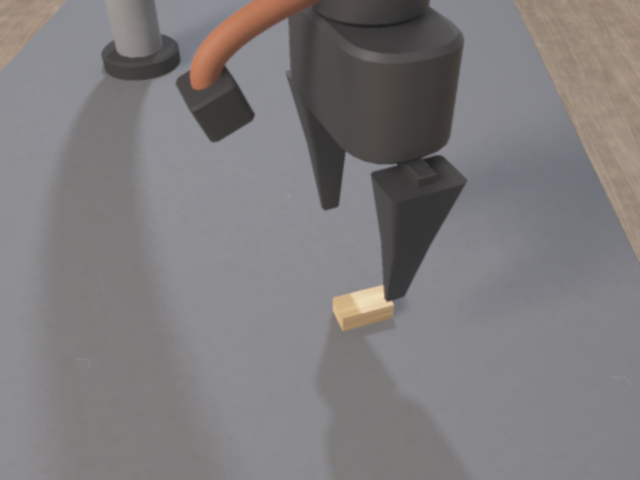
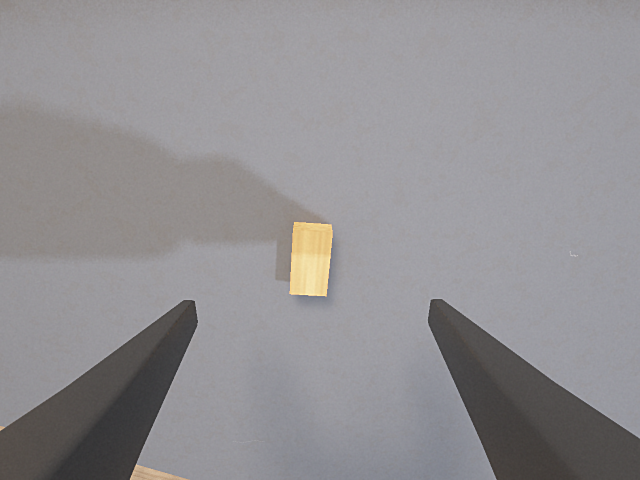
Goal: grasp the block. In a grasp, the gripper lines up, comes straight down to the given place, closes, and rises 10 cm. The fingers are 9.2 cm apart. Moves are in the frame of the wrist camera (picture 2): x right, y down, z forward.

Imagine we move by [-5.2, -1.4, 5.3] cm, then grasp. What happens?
A finger hits the block on the way in.

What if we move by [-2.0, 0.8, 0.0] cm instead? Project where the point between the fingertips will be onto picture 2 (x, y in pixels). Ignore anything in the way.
[262, 331]

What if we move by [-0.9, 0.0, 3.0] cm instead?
[296, 297]

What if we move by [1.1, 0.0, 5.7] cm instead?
[334, 289]

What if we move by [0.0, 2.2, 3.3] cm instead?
[314, 341]

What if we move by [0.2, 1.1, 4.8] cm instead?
[319, 312]

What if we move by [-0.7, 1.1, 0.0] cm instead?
[296, 338]

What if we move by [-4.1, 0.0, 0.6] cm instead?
[213, 308]

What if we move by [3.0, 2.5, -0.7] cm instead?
[394, 380]
